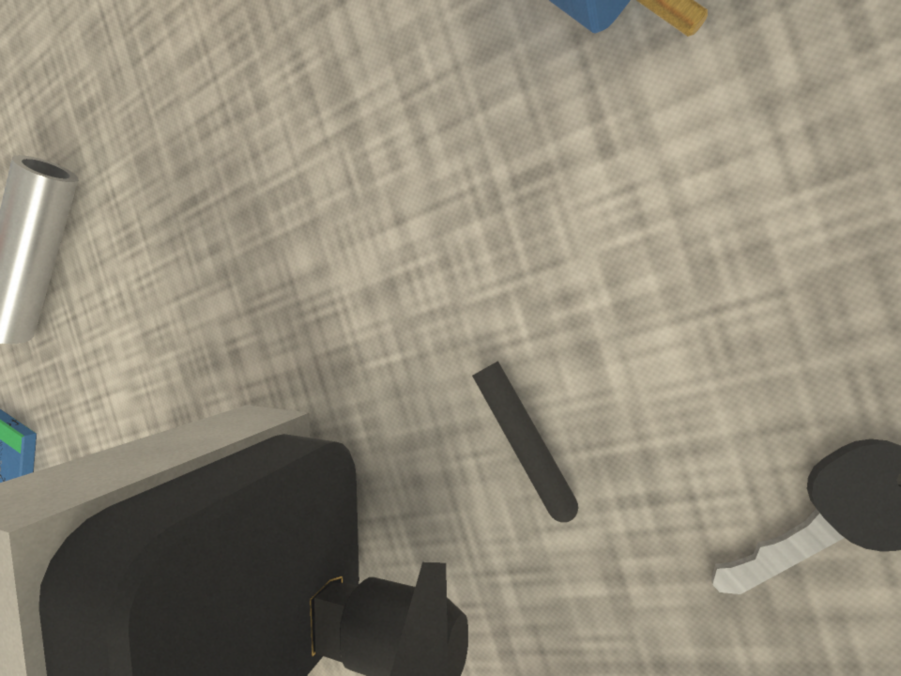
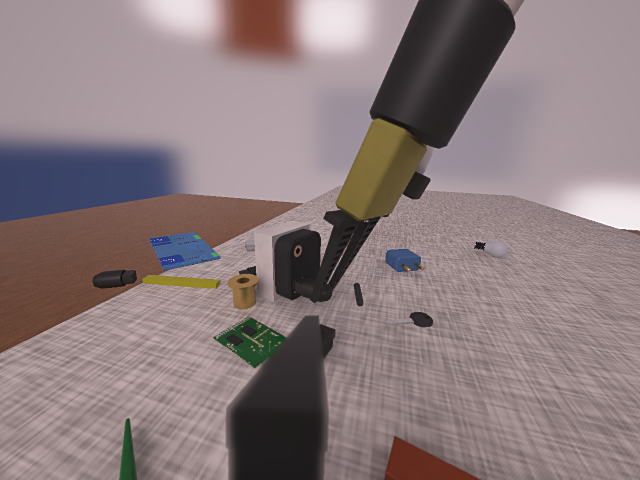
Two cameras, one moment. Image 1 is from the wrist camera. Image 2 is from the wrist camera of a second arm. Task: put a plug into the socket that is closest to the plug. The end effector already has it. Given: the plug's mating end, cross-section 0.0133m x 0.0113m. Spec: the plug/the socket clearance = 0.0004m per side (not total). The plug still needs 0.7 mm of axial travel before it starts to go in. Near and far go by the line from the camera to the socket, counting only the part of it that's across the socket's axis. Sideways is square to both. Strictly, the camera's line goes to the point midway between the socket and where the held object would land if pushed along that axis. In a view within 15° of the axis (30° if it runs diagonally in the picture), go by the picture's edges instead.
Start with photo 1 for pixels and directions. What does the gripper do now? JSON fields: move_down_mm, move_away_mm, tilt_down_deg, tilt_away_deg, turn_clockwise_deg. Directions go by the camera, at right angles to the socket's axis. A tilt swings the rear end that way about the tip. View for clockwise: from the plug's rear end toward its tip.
{"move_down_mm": -0.2, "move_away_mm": 0.1, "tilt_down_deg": 1, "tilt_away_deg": 4, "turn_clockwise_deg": -6}
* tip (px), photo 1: (329,612)
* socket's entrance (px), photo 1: (327,610)
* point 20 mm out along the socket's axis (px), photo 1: (398,632)
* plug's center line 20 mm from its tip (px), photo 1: (399,632)
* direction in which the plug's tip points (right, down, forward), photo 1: [-0.91, 0.01, 0.41]
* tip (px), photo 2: (298,285)
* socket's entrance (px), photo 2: (297,285)
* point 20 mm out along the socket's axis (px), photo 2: (314,291)
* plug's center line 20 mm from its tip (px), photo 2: (315,290)
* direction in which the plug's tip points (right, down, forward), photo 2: [-0.86, -0.15, 0.48]
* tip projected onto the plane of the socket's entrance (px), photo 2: (297,285)
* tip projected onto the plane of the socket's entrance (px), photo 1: (327,611)

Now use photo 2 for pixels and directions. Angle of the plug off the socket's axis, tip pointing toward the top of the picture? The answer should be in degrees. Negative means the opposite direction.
-4

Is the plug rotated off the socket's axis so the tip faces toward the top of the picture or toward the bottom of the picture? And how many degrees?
4° down
